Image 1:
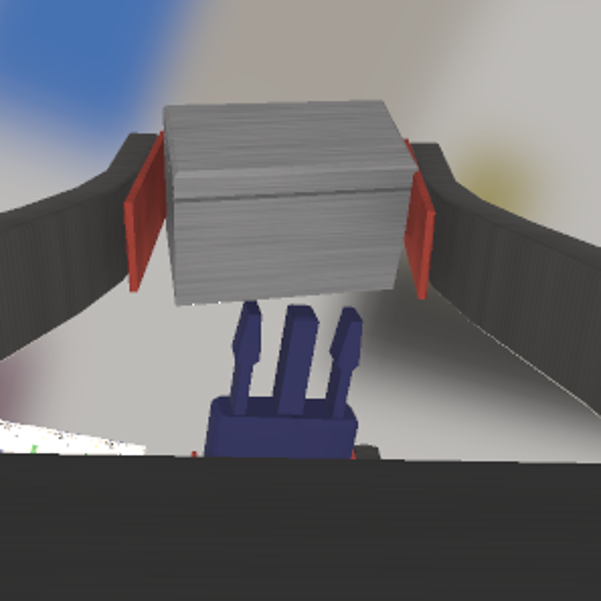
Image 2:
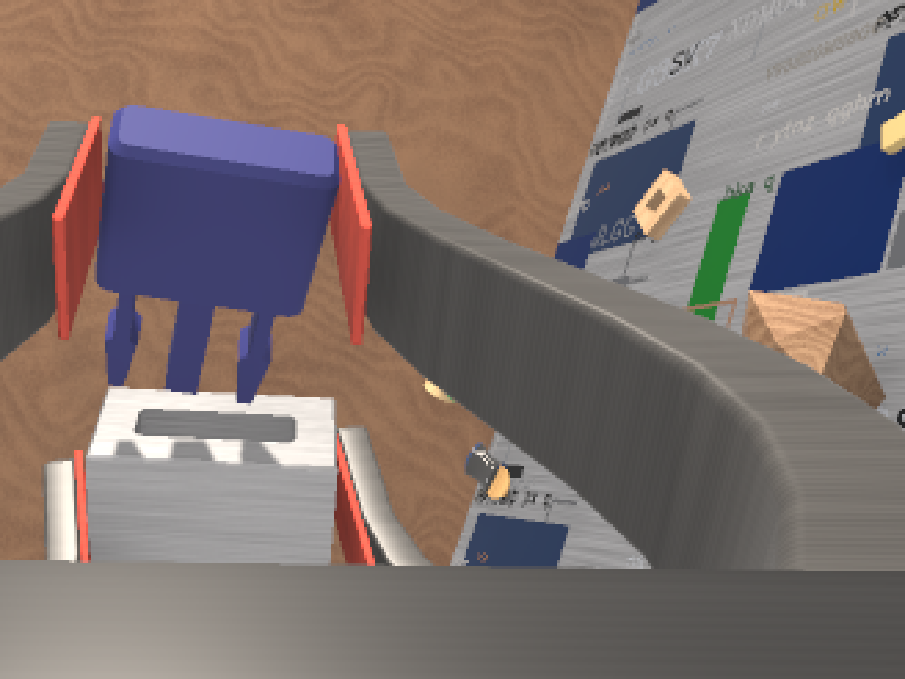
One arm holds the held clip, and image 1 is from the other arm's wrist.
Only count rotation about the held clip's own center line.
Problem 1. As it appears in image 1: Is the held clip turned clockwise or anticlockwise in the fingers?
anticlockwise
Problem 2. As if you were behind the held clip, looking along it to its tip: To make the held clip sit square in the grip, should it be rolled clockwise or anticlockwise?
anticlockwise
